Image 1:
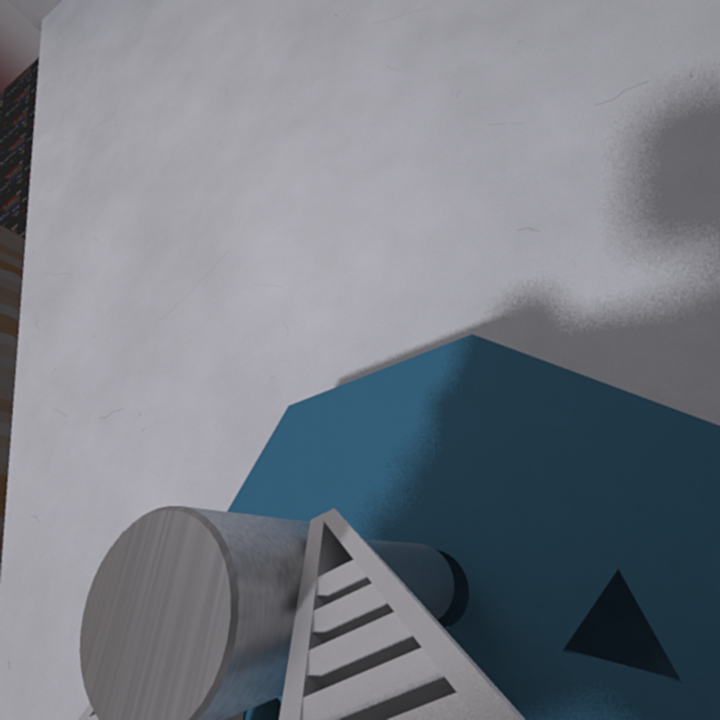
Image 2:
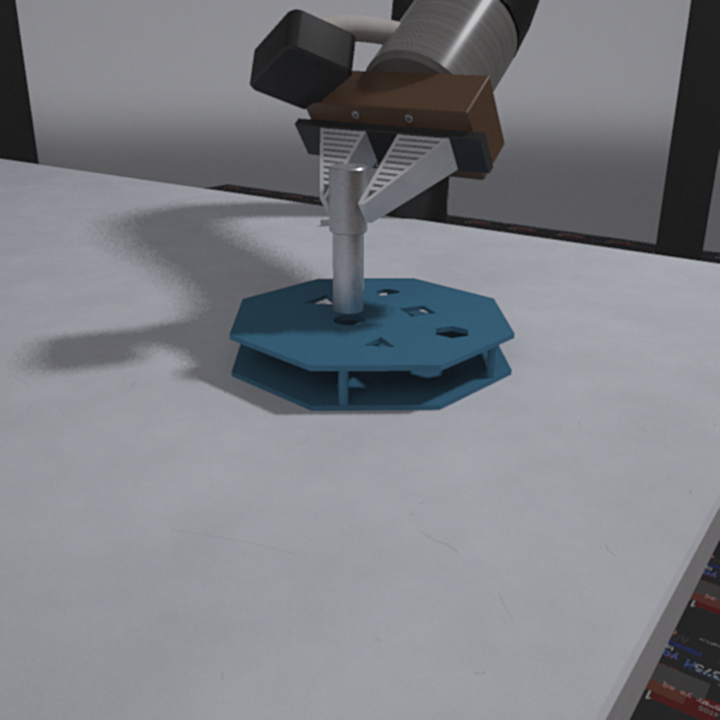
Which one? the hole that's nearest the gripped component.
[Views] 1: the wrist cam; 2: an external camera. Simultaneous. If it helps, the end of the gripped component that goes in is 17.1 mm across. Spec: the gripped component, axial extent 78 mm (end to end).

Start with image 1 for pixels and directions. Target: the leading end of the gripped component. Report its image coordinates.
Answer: (418, 582)
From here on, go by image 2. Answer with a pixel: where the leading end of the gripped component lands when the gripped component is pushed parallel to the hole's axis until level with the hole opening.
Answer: (348, 321)
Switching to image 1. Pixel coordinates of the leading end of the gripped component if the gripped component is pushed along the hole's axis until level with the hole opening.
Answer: (428, 581)
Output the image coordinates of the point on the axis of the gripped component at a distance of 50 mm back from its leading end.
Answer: (304, 596)
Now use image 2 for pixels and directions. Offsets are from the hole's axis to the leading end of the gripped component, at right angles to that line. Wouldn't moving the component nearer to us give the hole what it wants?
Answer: No
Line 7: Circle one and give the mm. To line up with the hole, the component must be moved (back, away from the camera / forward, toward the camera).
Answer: Back, away from the camera, 2 mm
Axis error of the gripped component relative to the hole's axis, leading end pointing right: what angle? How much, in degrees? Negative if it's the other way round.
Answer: 0
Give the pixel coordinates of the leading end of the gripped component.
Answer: (348, 308)
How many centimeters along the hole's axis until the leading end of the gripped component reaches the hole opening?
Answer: 0.7 cm
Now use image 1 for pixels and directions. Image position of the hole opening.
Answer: (433, 588)
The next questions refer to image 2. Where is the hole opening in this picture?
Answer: (349, 320)
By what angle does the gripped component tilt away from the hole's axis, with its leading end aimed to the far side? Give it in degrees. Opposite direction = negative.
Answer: 0
